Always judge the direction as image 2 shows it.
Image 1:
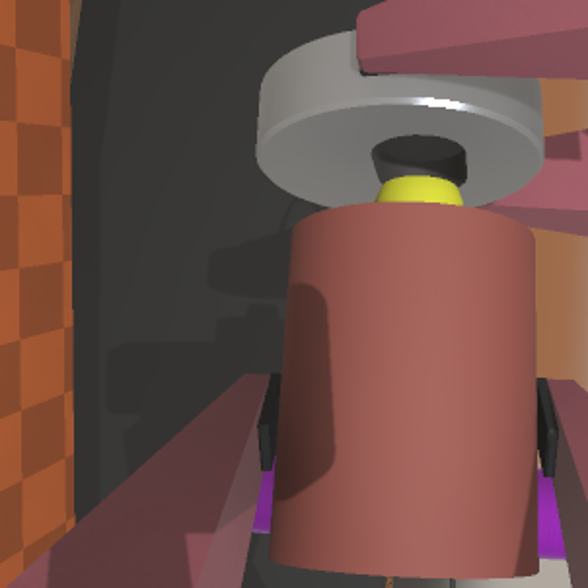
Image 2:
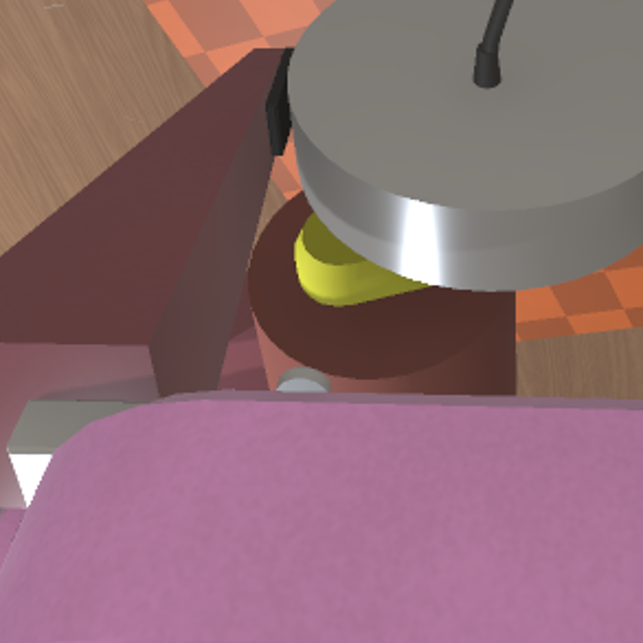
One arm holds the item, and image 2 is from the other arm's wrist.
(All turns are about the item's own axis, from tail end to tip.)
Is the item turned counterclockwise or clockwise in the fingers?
Counterclockwise
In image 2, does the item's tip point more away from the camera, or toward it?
Toward
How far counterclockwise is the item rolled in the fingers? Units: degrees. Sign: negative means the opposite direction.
11
